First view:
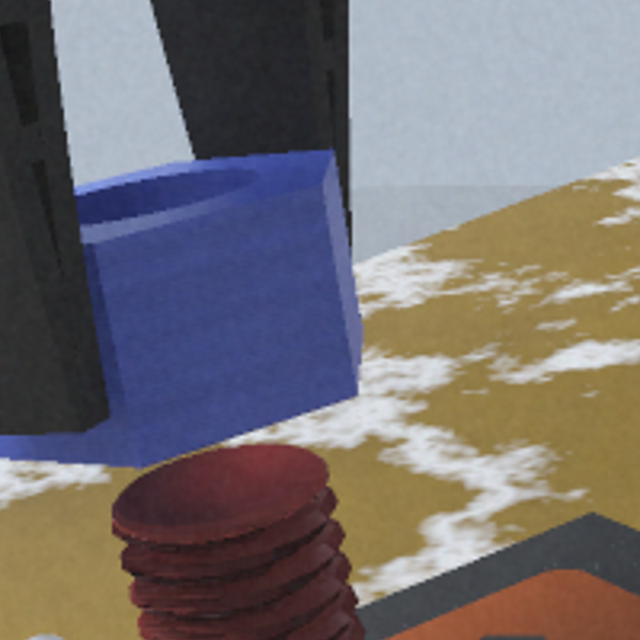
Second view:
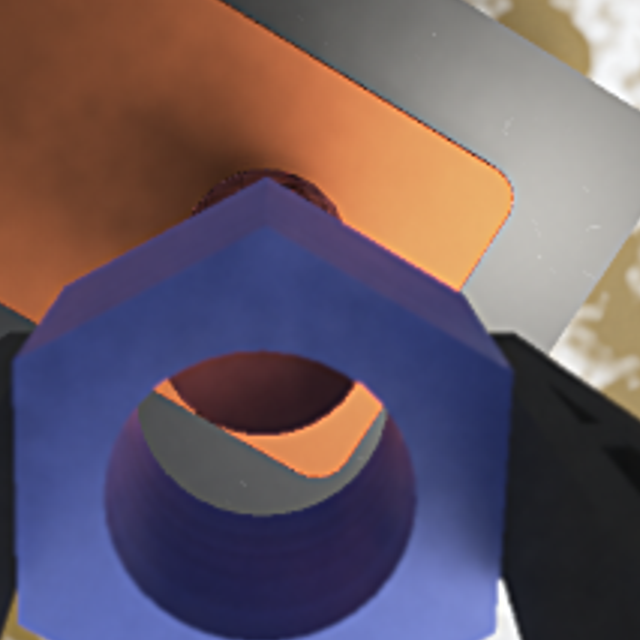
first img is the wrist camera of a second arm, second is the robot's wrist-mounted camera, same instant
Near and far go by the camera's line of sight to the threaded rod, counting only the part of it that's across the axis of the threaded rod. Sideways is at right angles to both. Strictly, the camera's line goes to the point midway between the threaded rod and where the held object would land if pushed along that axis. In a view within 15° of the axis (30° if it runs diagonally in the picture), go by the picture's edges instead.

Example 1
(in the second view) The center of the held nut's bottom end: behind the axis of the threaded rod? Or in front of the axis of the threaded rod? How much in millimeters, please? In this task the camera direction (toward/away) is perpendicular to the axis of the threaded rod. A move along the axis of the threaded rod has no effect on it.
behind, 2.9 mm
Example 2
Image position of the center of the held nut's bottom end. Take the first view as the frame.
[177, 393]
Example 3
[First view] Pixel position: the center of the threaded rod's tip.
[217, 482]
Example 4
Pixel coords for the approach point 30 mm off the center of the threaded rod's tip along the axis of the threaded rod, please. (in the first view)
[159, 195]
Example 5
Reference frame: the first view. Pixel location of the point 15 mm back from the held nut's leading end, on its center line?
[148, 250]
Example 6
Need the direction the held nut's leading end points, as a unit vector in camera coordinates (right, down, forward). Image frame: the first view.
[0.11, 0.94, 0.31]
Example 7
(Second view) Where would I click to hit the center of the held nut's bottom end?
[262, 398]
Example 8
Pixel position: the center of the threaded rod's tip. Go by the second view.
[263, 337]
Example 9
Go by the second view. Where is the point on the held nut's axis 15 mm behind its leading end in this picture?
[260, 468]
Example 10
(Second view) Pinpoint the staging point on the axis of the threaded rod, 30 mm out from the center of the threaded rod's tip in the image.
[261, 466]
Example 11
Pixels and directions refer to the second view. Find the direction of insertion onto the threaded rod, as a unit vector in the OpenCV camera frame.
[0.00, -0.16, 0.99]
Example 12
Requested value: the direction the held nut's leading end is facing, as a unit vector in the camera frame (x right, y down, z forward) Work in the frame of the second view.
[0.00, -0.16, 0.99]
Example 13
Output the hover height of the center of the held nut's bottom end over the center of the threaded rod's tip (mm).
9.6 mm
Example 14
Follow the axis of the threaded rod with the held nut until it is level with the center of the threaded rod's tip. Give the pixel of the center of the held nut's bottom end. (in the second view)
[262, 363]
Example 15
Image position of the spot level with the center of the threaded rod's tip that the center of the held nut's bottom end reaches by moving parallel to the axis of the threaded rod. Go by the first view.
[196, 480]
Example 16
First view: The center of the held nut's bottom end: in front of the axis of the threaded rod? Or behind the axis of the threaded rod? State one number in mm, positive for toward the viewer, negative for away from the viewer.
-1.9
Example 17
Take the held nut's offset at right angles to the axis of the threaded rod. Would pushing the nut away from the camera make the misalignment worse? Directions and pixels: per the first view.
Yes
